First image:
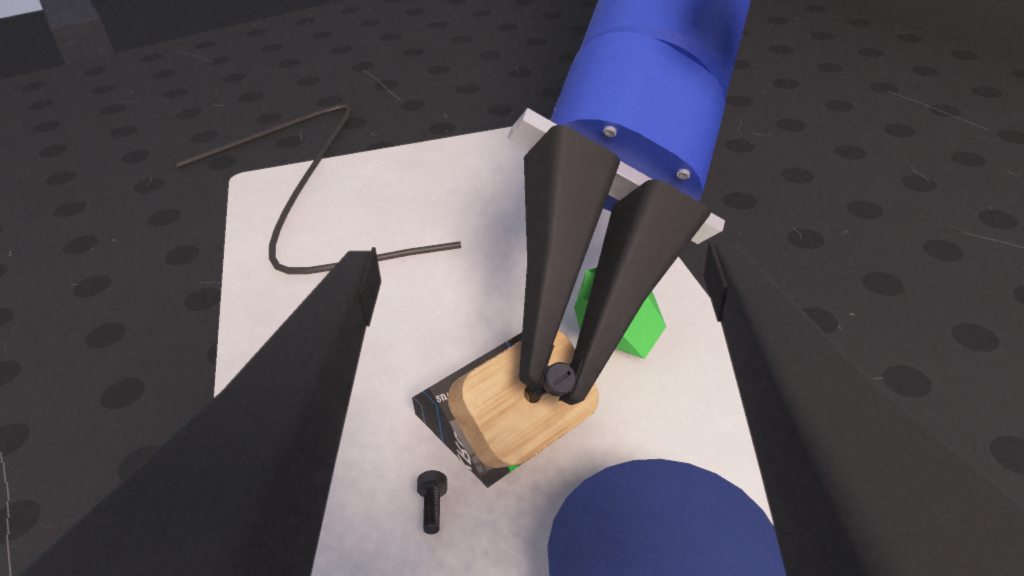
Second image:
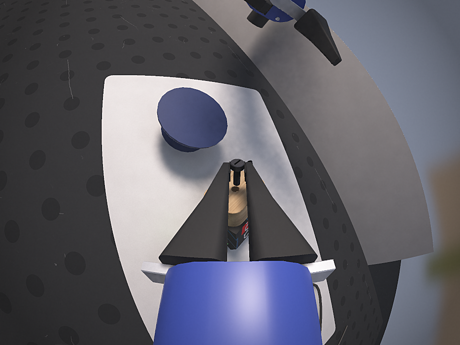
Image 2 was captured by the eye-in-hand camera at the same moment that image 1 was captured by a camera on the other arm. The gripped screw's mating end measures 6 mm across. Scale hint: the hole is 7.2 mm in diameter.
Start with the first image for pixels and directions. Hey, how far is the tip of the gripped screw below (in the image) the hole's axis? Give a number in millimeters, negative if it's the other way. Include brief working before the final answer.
Leading end at (537, 388), hole at (533, 393)
Gap along the axis ≈ 6.0 mm
Pushed straight in, it lands at (530, 391)
Its miss has a component of 3.0 px up in the image
Scale that way ≈ 2.65 px/mm
Offset = 3.0 / 2.65 = 1.1 mm
Answer: -1.1
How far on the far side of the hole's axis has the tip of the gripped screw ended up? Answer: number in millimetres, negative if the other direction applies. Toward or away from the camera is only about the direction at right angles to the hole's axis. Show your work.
The first image: leading end at (537, 388), hole at (533, 393)
The second image: leading end at (236, 183), hole at (235, 188)
Let g be the gap along the axis, d the offset away from the first image's camera, and s the offset downward in the first image
s ≈ -1.1 mm
In the first image it looks 2.0 mm out along the axis: 0.43 g + 0.9 d = 2.0
In the second image it looks 4.2 mm out along the axis: 0.74 g - 0.45 d + 0.5 s = 4.2
Solving: g = 6.0 mm, d = -0.7 mm
Answer: -0.7
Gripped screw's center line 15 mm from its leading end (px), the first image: (553, 381)
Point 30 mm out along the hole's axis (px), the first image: (568, 380)
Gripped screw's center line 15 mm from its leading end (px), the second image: (237, 169)
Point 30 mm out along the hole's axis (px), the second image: (234, 160)
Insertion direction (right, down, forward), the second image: [0.03, 0.79, 0.61]
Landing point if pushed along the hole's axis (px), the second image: (236, 188)
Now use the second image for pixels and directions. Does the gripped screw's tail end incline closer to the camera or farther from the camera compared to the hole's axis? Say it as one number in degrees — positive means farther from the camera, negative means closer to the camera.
0
